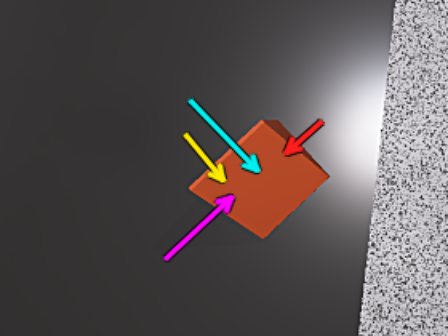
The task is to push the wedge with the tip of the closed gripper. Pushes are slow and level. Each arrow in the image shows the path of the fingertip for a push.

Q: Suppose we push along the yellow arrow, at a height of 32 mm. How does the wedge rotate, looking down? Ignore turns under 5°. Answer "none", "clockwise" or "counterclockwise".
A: counterclockwise
